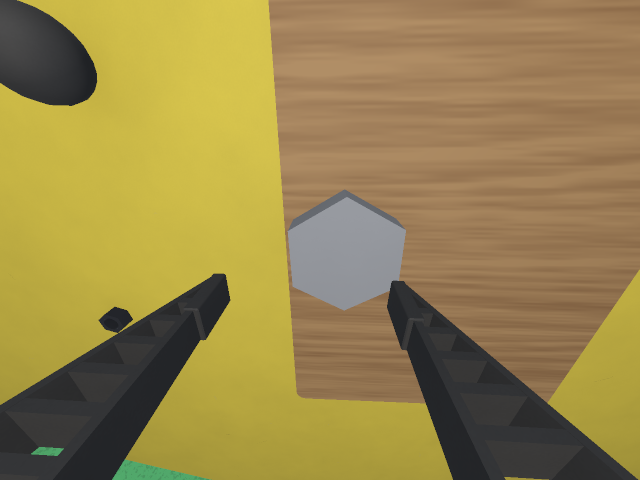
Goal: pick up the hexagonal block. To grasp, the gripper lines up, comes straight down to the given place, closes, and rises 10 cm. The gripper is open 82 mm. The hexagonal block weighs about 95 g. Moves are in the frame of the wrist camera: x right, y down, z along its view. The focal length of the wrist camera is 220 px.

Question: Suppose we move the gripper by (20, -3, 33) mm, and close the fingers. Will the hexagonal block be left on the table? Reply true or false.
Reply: true

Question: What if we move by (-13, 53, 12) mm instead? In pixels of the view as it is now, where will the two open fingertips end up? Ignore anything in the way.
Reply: (214, 376) and (359, 384)

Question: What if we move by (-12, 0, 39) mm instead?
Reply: (234, 275) and (353, 280)
